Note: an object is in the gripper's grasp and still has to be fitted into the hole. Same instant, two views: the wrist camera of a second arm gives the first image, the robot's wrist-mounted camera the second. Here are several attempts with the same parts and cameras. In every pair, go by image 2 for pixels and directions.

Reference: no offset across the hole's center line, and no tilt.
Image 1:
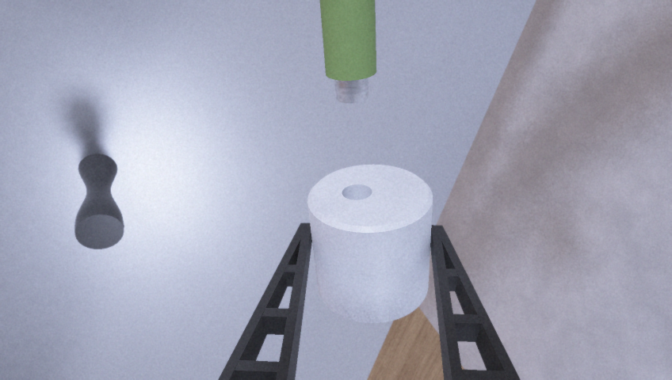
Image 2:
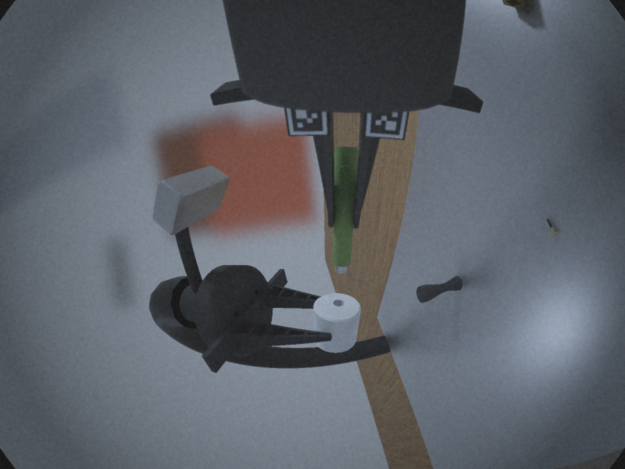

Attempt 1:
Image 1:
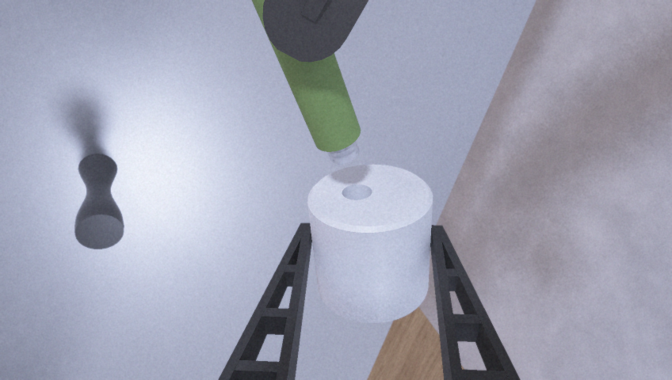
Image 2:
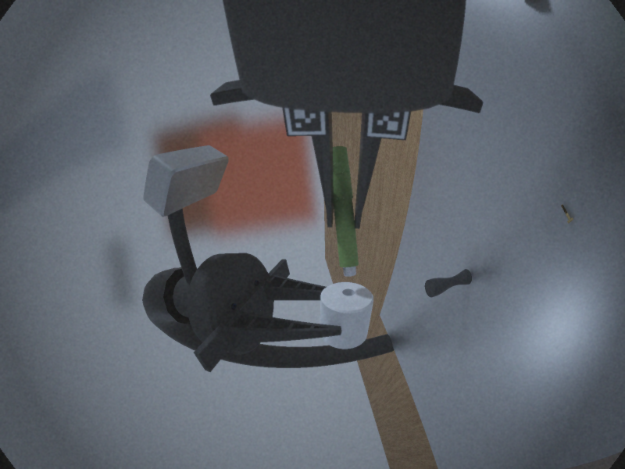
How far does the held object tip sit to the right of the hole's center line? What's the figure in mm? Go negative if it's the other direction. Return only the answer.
0
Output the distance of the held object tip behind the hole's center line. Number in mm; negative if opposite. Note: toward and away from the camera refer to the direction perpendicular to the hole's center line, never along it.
3
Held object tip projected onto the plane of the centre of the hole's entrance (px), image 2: [348, 290]

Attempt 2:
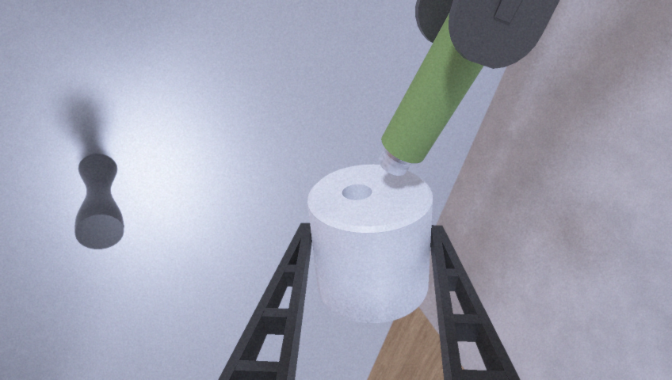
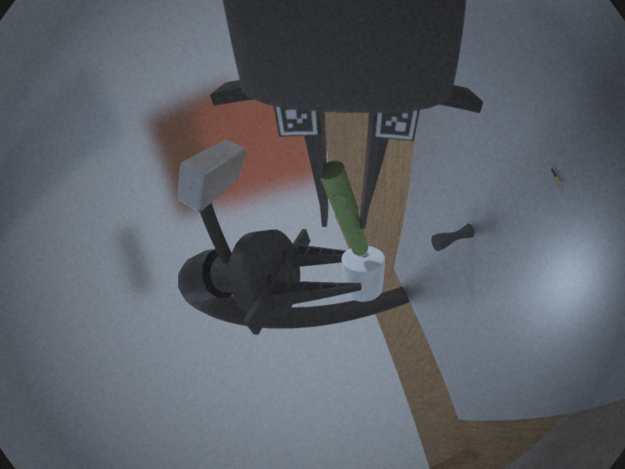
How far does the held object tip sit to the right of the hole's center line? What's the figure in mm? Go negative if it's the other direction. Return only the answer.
-2
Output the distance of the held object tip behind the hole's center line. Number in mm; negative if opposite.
-9
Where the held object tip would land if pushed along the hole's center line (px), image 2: [361, 261]
